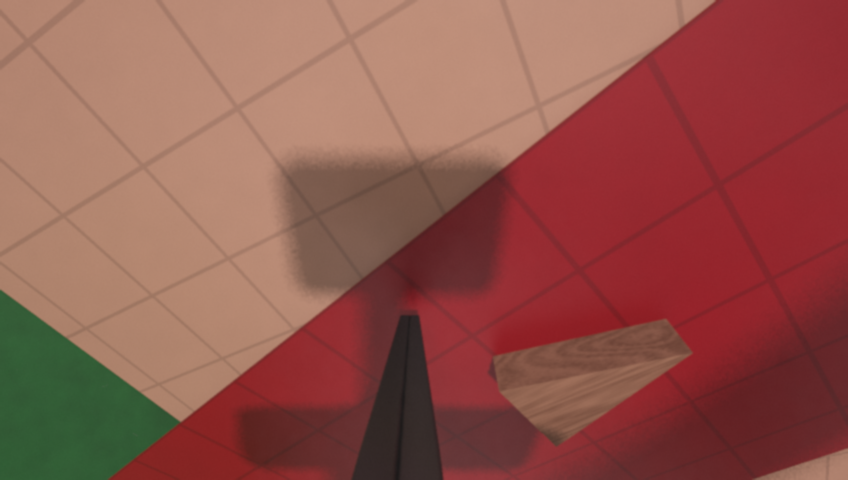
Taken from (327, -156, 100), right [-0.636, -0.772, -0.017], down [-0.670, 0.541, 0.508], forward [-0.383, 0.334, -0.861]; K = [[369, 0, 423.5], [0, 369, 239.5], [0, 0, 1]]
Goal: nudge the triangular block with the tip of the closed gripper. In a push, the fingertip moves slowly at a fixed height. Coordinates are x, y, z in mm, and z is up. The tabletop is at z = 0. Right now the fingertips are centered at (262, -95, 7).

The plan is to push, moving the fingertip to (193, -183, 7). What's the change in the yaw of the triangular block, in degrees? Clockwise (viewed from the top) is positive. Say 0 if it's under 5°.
0

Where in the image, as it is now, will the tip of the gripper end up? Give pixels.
(746, 323)

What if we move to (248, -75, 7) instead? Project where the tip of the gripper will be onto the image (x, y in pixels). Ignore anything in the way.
(393, 372)
